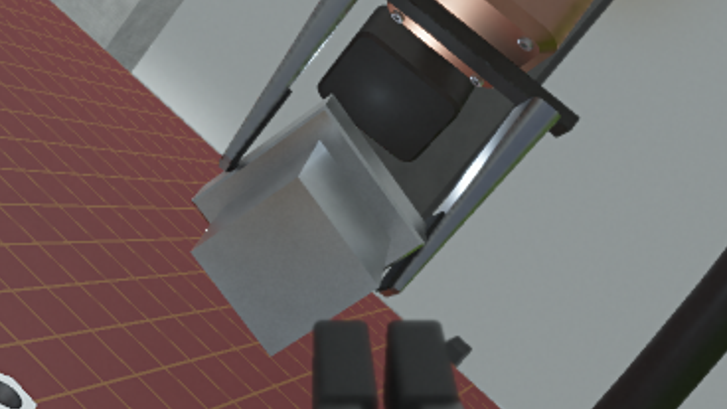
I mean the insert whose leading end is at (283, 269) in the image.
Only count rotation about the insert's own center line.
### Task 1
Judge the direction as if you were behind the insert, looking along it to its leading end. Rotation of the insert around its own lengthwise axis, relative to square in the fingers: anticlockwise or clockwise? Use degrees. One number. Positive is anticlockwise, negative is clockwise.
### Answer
16
